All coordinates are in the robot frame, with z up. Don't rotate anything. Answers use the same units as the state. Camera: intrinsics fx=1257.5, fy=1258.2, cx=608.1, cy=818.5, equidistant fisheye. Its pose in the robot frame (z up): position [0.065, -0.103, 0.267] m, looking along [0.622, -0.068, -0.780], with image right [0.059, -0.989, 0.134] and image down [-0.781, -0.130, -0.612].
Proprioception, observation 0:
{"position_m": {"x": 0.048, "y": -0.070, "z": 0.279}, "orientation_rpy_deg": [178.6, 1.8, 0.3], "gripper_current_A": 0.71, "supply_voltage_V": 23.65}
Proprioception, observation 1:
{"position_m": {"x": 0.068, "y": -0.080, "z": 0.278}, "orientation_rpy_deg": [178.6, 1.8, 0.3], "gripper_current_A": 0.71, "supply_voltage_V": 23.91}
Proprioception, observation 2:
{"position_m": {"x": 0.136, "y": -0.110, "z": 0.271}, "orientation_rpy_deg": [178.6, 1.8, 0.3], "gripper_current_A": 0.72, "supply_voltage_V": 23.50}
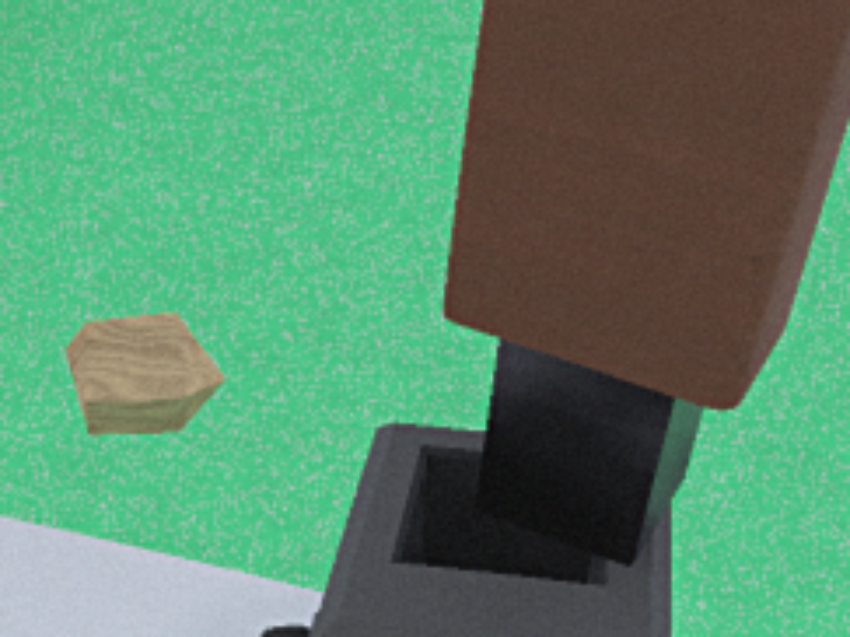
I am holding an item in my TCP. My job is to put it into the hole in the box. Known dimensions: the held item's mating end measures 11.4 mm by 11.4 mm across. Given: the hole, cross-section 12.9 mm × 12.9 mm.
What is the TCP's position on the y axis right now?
-0.110 m
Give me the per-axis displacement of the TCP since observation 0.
{"x": 0.088, "y": -0.040, "z": -0.008}
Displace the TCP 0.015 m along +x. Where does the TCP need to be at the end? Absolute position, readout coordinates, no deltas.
{"x": 0.151, "y": -0.110, "z": 0.271}
